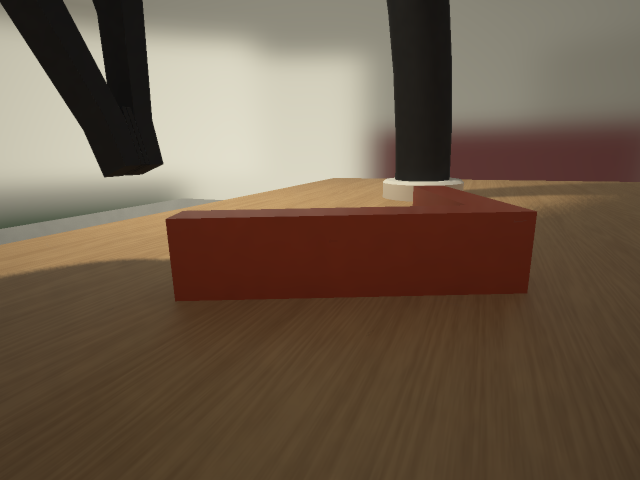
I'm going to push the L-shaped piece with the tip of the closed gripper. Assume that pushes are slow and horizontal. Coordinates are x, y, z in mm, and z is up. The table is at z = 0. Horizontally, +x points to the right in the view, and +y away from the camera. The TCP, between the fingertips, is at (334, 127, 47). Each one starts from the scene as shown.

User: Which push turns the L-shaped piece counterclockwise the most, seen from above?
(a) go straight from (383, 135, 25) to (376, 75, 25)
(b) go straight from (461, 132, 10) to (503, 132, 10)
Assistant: (a)
